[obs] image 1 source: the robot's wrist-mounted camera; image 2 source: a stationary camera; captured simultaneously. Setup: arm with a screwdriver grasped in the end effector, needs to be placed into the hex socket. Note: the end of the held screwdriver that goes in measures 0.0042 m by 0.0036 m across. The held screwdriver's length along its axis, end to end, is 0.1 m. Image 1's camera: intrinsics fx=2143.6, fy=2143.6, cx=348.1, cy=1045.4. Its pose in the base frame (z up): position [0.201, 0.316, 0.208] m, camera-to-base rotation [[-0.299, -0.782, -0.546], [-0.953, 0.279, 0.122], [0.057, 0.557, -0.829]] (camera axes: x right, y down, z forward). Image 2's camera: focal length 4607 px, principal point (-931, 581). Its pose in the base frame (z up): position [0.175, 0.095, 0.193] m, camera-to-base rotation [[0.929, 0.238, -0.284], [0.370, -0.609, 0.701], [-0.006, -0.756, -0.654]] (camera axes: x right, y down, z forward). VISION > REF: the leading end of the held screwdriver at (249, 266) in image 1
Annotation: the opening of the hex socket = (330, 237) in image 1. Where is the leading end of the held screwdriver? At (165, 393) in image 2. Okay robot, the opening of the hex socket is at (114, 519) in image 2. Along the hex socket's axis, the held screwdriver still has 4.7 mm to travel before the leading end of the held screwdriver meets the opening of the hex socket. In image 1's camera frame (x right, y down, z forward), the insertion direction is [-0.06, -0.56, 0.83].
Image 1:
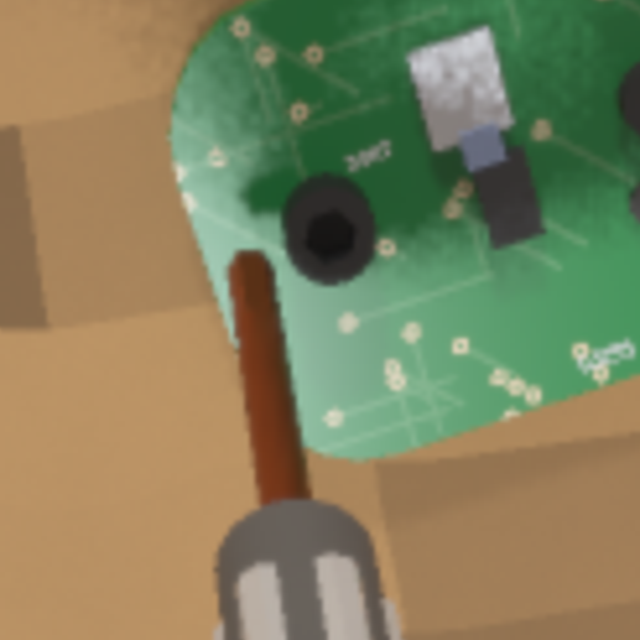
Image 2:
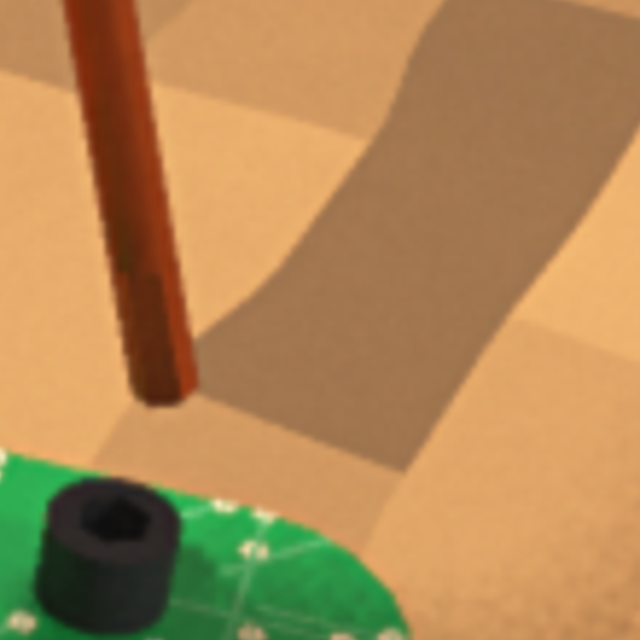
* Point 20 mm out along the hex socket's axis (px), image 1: (342, 297)
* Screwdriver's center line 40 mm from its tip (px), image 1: (293, 555)
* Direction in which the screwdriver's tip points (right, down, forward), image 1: [-0.11, -0.77, 0.63]
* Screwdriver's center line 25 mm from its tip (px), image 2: (105, 41)
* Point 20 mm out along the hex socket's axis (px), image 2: (162, 258)
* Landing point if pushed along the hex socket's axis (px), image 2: (154, 453)
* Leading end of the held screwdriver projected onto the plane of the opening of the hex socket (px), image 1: (248, 253)
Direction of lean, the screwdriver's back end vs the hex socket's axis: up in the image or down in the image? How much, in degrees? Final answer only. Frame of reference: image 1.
Down, 17°
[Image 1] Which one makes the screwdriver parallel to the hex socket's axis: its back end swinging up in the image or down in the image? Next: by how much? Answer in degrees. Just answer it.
Up, 17°
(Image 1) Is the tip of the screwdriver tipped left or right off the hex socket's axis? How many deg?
Left, 3°
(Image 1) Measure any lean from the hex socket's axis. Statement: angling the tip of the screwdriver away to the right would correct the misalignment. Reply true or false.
true
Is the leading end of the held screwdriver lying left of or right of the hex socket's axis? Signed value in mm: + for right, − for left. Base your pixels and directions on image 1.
-7.3
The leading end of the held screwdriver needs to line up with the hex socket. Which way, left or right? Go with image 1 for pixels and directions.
Right
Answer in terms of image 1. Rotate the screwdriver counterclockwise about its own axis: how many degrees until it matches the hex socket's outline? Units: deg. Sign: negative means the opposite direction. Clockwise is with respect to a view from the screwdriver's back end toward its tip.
18
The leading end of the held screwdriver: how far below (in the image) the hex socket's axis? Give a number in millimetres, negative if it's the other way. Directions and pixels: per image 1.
1.2
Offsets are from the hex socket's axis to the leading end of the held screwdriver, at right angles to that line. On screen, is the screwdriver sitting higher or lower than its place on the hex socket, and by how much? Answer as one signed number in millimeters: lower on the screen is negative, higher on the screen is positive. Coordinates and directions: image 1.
-1.2 mm
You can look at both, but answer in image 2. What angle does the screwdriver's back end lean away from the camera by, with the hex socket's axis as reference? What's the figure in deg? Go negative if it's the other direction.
4
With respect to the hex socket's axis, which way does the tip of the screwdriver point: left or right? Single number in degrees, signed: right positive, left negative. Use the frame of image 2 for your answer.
17
